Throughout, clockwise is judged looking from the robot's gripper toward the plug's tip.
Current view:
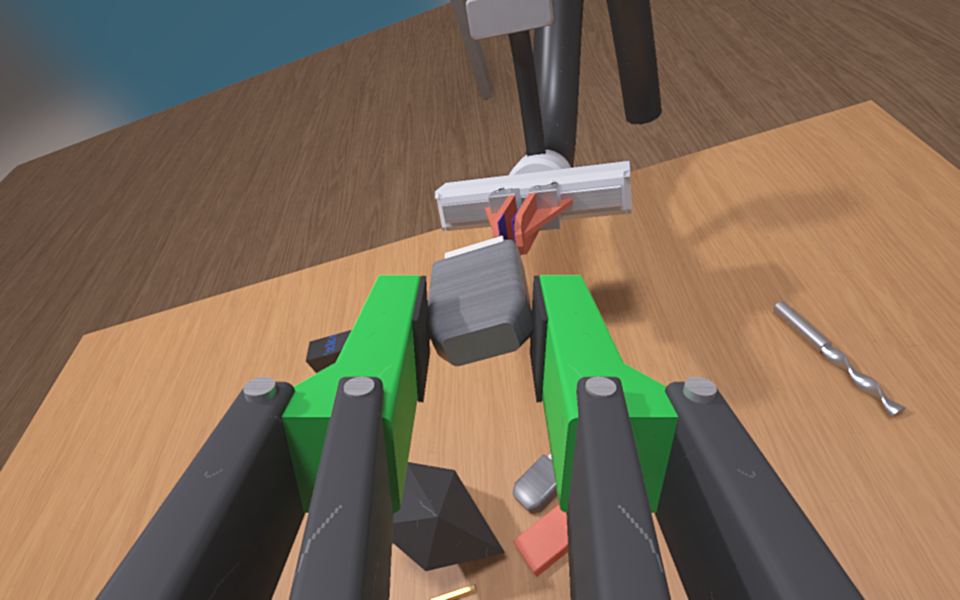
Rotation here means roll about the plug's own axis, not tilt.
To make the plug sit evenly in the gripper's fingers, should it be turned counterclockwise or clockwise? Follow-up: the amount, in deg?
Clockwise, 18°
